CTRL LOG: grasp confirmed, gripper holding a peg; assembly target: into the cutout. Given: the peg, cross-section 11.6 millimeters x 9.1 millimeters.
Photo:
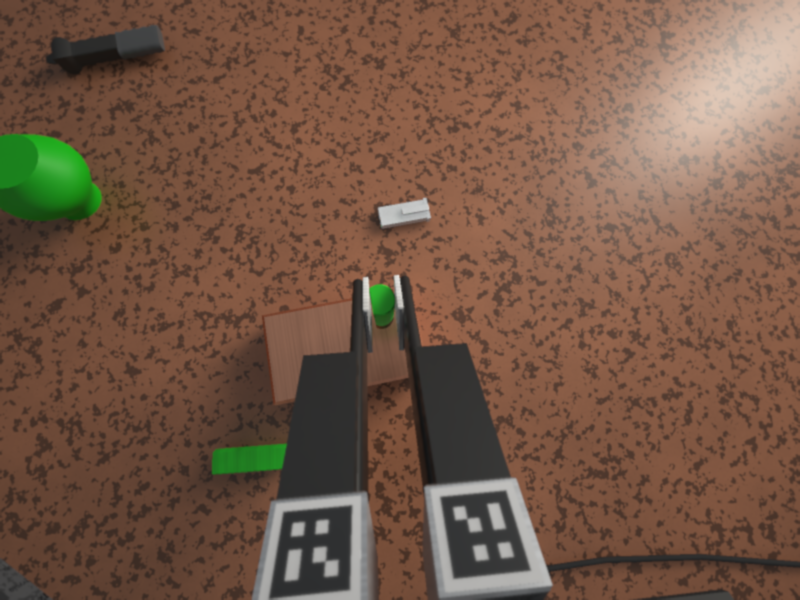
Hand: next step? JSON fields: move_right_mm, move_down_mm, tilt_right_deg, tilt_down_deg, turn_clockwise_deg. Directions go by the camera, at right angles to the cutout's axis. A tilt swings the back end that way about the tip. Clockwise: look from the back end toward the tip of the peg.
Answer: {"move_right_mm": 0.0, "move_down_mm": 0.1, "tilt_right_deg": 0, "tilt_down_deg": 0, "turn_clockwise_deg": 0}
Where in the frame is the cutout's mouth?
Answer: x=381, y=316
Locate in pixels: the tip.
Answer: x=381, y=313
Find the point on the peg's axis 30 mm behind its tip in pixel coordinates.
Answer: x=380, y=302
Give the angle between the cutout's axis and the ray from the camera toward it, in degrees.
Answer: 8.2°
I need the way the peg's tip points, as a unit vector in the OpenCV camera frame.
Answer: [-0.04, 0.18, 0.98]
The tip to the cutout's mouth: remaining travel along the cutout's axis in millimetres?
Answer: Unclear from nearly end-on: probably 0 to 17 mm. A side view would settle it.
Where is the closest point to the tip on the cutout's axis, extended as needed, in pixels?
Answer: x=381, y=313
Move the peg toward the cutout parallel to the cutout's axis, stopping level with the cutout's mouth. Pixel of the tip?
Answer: x=381, y=316
